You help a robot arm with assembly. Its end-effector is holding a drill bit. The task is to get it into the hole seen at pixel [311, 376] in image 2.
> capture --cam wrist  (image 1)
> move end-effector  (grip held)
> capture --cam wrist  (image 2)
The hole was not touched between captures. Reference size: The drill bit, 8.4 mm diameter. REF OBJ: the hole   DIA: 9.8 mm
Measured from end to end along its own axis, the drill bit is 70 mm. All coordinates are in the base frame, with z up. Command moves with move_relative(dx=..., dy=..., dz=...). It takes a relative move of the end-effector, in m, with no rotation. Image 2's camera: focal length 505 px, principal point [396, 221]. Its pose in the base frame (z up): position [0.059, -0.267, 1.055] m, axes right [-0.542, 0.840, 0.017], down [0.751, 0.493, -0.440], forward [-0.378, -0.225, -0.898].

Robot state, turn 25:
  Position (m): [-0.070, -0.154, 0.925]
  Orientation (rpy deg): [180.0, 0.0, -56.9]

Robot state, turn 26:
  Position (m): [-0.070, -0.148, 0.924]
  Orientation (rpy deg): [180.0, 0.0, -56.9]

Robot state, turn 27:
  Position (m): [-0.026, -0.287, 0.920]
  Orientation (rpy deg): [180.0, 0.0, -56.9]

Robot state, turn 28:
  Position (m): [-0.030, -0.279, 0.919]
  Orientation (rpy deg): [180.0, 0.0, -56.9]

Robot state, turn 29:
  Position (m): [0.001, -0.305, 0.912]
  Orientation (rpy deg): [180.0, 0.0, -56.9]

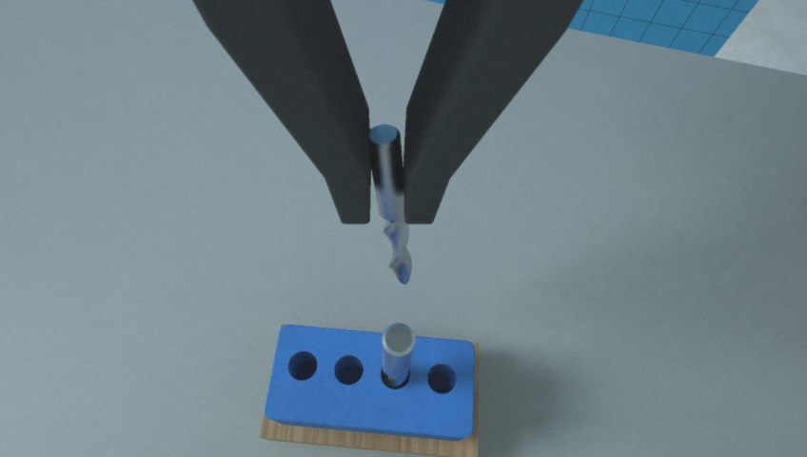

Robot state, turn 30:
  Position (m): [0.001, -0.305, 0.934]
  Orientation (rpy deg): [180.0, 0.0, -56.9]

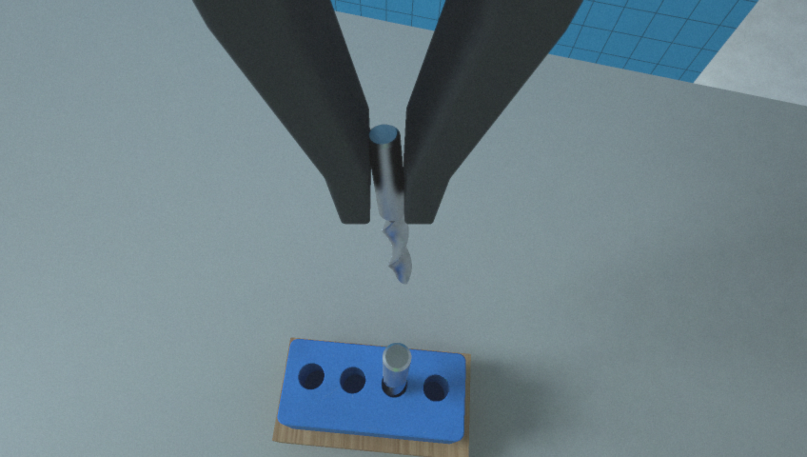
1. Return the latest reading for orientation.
[180.0, 0.0, -56.9]

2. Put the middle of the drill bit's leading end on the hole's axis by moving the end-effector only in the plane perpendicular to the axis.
move_relative(dx=0.043, dy=-0.012, dz=0.000)

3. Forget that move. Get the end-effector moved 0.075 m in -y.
move_relative(dx=0.000, dy=-0.075, dz=0.000)

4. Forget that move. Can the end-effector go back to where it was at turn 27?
move_relative(dx=-0.027, dy=0.018, dz=-0.014)
